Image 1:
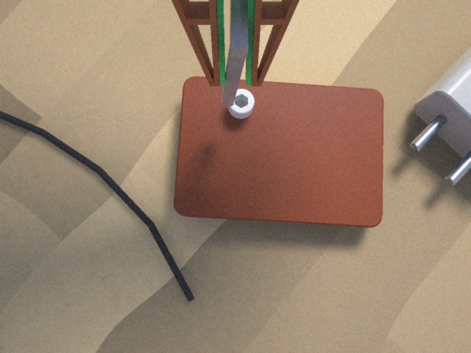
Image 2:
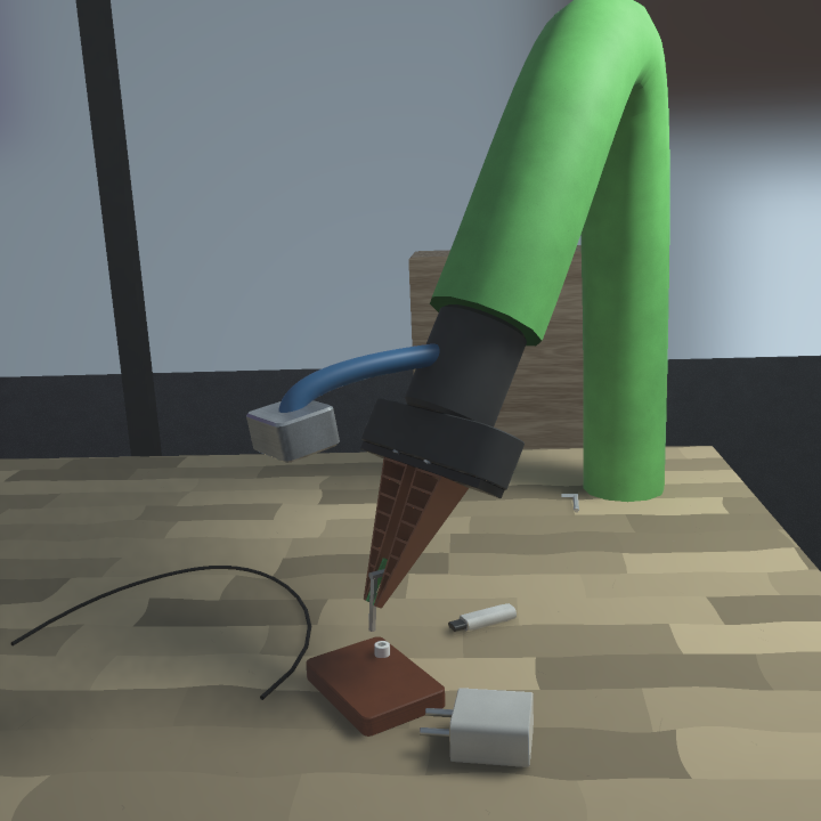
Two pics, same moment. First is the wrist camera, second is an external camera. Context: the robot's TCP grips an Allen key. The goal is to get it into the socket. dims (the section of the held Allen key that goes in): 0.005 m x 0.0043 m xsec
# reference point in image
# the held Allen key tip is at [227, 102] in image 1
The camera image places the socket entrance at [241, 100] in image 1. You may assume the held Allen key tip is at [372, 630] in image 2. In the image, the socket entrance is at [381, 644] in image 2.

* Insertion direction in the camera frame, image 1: [-0.04, 0.12, 0.99]
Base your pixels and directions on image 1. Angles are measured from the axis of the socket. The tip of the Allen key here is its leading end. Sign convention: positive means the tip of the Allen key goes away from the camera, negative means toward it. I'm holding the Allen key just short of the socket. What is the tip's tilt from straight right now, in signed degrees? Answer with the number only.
-4
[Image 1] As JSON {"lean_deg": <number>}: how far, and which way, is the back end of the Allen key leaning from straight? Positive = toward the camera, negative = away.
{"lean_deg": -4}
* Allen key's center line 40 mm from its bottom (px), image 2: [374, 572]
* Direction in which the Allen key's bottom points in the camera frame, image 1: [-0.10, 0.18, 0.98]
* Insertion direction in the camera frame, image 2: [0.04, 0.97, 0.25]
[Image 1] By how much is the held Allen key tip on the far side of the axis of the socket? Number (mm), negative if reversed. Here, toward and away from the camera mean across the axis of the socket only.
-3.9
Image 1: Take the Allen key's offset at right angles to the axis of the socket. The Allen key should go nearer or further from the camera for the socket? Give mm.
Further, 3.9 mm.
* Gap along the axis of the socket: 8.8 mm
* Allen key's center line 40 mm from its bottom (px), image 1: [240, 40]
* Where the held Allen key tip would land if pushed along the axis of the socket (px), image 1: [227, 109]
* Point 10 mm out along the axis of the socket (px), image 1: [242, 91]
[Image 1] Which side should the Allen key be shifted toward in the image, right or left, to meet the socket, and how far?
Right, 5.1 mm
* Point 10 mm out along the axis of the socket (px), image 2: [381, 629]
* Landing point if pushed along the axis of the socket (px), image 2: [372, 642]
